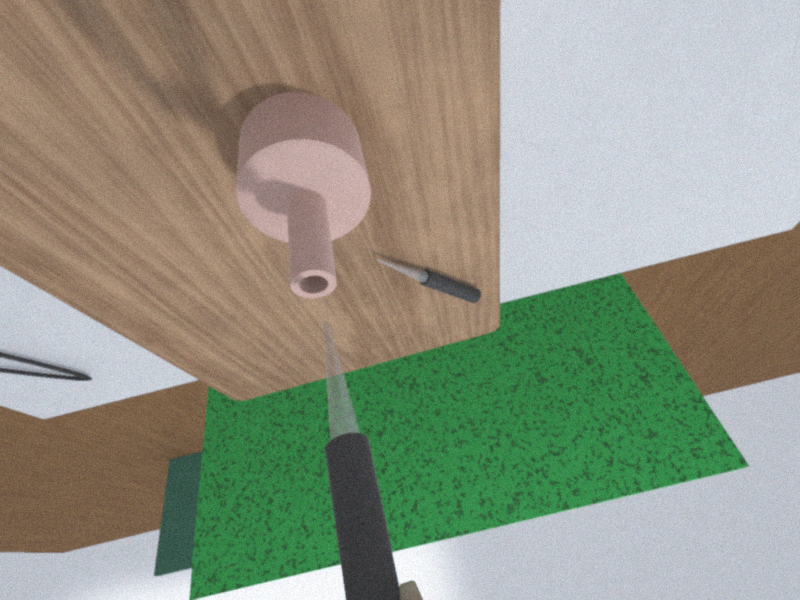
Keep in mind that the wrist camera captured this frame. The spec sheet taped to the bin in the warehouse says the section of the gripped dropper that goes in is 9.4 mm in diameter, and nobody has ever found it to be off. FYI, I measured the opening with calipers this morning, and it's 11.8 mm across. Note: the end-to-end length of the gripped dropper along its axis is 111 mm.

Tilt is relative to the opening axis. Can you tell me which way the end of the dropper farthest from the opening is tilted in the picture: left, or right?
Right
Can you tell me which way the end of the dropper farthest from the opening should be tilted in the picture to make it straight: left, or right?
Left
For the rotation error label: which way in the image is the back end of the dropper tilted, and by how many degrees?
Right, 3°
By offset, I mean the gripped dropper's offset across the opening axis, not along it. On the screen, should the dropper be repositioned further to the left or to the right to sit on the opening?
It should be repositioned further to the left.
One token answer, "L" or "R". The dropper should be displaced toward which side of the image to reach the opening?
L
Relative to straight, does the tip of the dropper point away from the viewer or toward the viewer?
away
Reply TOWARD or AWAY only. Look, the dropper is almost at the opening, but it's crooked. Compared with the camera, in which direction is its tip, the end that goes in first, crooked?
AWAY
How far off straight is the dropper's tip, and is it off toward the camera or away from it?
5°, away from the camera
